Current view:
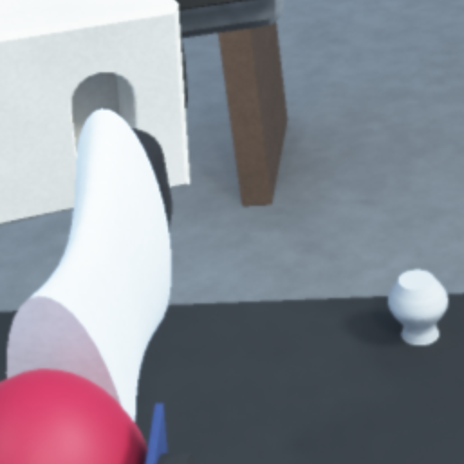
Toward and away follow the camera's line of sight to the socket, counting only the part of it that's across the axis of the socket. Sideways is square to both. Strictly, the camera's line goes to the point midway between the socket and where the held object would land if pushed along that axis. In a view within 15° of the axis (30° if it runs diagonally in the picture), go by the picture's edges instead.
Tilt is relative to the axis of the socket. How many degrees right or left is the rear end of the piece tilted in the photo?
20° left.

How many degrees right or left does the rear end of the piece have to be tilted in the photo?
20° right.

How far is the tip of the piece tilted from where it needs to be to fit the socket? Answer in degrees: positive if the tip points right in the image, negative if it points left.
+20°

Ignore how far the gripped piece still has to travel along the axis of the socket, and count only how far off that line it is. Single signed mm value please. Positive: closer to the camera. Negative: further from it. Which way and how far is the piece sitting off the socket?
3.7

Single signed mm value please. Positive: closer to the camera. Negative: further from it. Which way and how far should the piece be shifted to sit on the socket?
-3.7

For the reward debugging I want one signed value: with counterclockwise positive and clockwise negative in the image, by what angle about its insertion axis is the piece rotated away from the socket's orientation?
5°

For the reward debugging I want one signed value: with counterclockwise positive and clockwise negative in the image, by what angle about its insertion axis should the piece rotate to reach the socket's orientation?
-5°

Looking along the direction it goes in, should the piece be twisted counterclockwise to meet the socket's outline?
No.
